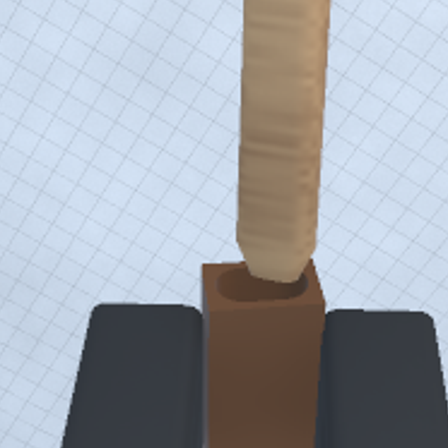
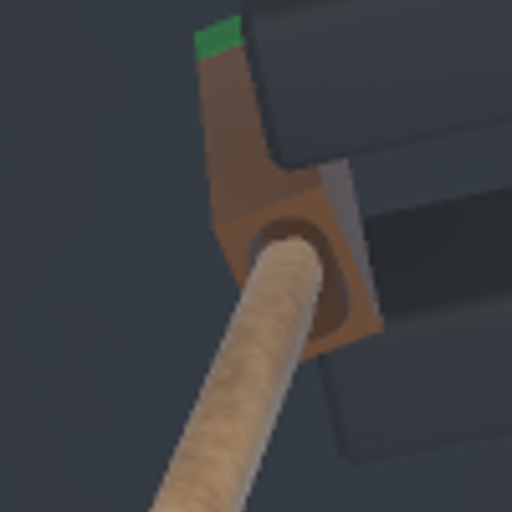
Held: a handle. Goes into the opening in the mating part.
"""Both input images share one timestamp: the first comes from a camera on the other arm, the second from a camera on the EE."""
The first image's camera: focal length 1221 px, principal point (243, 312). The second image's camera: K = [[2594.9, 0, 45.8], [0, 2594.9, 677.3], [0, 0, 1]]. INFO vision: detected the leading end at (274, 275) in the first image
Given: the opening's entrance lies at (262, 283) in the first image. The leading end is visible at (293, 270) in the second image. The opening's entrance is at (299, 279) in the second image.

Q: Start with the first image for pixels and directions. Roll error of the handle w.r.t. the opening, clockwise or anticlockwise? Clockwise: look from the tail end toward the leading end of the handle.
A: Clockwise
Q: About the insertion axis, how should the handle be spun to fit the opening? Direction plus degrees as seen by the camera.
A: CCW 32.3°
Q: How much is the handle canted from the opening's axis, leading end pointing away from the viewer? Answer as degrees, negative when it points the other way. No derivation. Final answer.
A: -14.8
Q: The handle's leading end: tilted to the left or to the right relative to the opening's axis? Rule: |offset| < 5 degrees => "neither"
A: neither
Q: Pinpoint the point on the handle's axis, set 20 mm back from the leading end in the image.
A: (281, 109)
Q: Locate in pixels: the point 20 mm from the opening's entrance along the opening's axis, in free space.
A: (267, 136)
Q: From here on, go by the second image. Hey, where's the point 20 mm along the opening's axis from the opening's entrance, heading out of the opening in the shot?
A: (317, 398)
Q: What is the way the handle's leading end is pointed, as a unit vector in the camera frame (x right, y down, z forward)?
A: [0.26, -0.59, 0.76]
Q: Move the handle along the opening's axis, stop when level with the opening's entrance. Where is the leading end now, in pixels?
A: (292, 264)
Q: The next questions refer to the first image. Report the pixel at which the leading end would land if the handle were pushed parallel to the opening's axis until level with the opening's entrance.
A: (274, 282)
